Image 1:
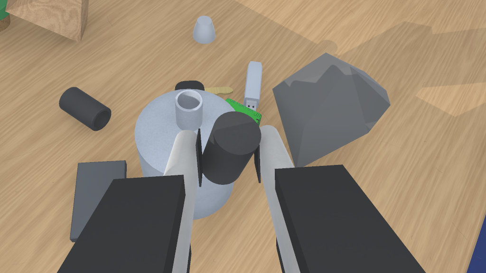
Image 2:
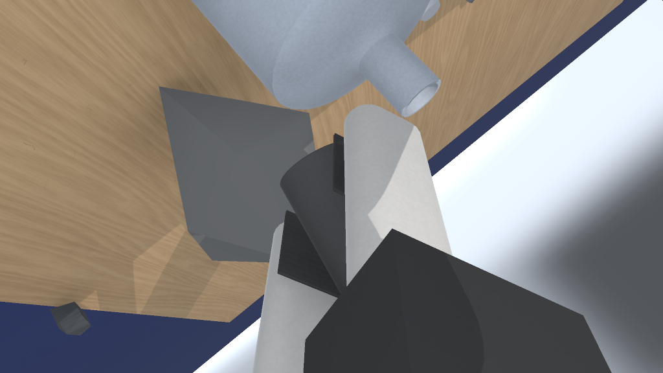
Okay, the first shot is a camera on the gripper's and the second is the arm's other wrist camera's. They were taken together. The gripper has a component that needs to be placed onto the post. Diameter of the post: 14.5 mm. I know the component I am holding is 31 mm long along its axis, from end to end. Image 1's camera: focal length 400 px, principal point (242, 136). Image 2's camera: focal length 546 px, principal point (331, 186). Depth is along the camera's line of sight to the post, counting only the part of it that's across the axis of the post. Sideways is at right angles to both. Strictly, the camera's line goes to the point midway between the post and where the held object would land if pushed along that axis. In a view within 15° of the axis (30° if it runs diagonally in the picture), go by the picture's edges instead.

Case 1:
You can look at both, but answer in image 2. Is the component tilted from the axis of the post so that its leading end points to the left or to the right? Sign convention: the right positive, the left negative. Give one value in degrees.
9

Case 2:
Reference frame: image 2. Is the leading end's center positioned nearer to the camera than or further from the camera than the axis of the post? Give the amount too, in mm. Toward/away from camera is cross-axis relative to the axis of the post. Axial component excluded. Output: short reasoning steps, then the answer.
Image 2: leading end at (316, 164), post at (421, 99)
Image 1: leading end at (221, 165), post at (188, 100)
Let g be the gap along the axis, d the offset away from image 2's camera, and s the offset to the right in image 2
s ≈ -30.7 mm
In image 2 it looks -5.9 mm out along the axis: 0.96 g + 0.27 d + 0.03 s = -5.9
In image 1 it looks -30.1 mm out along the axis: 0.62 g + 0.71 d + 0.34 s = -30.1
Solving: g = 3.4 mm, d = -30.7 mm
Answer: nearer, 30.7 mm

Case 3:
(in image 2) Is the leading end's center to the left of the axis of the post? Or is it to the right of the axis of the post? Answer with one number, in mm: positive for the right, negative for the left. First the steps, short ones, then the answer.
Leading end at (316, 164), post at (421, 99)
Gap along the axis ≈ 3.4 mm
Pushed straight on, it lands at (307, 154)
Its miss has a component of 120.3 px to the left
Scale that way ≈ 3.92 px/mm
Offset = 120.3 / 3.92 = 30.7 mm
Answer: -30.7

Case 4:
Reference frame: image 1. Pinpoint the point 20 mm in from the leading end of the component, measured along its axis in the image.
(230, 145)

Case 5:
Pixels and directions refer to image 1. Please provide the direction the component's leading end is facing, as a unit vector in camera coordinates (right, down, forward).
[-0.25, 0.47, 0.84]

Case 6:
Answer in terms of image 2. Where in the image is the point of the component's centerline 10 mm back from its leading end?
(338, 200)

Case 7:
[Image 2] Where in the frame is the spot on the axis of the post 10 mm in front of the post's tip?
(446, 124)

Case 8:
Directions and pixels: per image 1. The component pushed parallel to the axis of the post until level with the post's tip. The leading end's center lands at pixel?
(220, 168)

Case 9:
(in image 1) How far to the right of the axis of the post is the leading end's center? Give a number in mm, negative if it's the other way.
16.9

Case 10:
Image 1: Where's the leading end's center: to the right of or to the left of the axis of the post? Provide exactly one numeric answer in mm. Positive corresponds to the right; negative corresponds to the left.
16.9

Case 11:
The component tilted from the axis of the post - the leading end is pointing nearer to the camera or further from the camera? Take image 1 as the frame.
further
